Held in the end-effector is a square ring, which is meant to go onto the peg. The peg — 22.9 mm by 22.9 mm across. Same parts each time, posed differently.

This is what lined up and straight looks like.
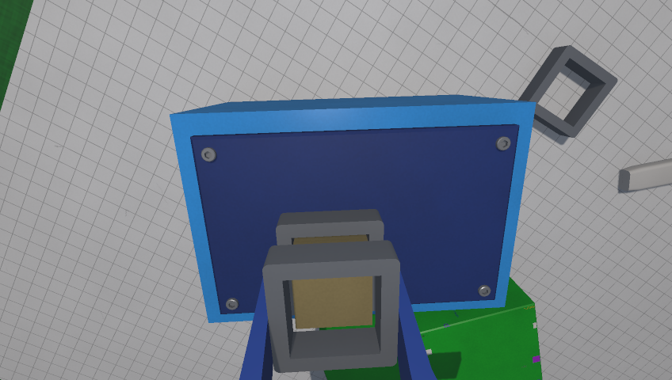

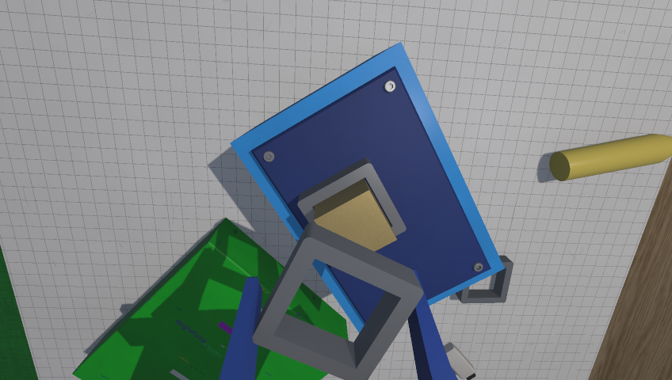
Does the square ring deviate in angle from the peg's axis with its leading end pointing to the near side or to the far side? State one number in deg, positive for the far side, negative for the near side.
+3
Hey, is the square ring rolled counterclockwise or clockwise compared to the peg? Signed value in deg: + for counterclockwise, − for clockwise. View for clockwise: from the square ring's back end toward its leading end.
+33
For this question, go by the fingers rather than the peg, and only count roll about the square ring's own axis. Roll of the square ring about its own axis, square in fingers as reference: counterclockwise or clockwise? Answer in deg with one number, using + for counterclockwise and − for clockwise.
-29
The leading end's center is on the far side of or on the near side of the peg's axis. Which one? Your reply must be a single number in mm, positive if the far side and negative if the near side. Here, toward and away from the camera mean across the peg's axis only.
+4.6
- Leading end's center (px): [336, 294]
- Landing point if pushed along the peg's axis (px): [332, 244]

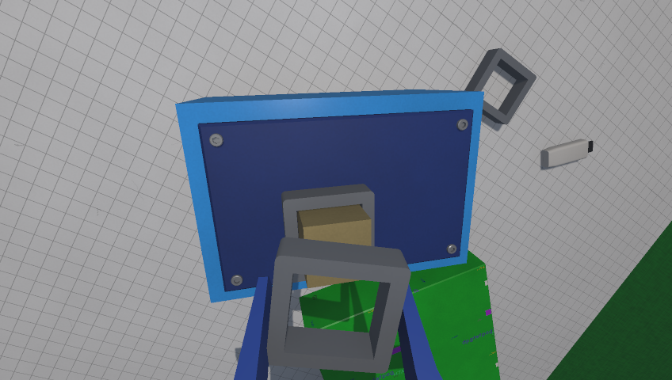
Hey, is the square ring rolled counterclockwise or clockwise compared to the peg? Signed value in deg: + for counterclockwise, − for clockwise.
-10
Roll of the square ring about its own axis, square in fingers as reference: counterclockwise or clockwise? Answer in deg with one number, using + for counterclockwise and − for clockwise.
-10
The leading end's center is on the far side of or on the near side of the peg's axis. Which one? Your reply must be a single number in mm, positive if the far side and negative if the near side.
+1.1
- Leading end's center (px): [334, 294]
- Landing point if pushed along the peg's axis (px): [323, 263]

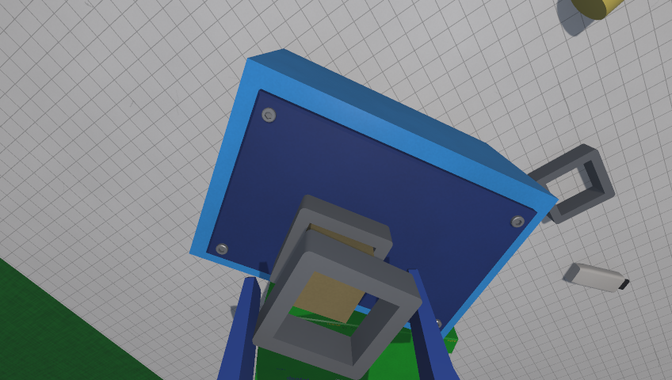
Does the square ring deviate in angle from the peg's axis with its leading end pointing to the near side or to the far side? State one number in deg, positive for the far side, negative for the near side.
+2
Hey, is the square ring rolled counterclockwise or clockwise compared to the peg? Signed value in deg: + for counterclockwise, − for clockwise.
-5
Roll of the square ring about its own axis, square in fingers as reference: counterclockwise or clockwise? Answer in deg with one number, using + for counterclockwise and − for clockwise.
-30
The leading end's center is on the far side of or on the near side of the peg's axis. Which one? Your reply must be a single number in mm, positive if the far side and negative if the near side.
-4.2
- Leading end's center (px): [334, 295]
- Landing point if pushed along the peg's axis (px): [335, 278]
